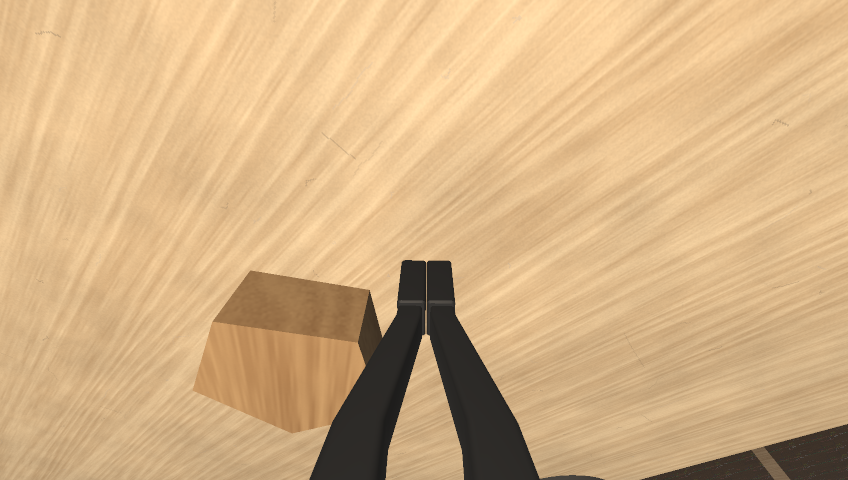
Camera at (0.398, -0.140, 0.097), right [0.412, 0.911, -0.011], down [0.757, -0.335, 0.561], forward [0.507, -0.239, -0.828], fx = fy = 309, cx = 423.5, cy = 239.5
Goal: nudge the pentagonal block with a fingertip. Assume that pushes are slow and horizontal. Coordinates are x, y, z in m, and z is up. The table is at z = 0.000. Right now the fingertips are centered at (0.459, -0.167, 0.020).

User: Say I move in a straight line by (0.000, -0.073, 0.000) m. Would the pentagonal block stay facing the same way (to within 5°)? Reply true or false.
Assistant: false

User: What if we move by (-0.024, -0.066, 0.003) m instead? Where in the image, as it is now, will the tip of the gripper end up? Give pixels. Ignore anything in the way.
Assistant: (214, 293)

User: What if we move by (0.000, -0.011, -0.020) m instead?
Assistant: (399, 251)

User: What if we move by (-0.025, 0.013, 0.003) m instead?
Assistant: (433, 205)
